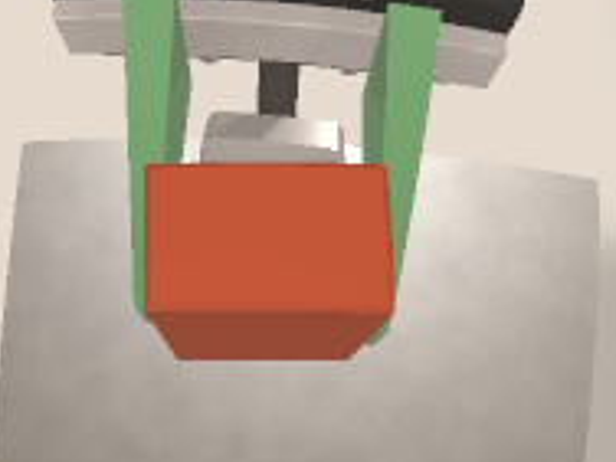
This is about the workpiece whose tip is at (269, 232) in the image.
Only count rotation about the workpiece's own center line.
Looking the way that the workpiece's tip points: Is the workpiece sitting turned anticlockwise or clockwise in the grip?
Clockwise
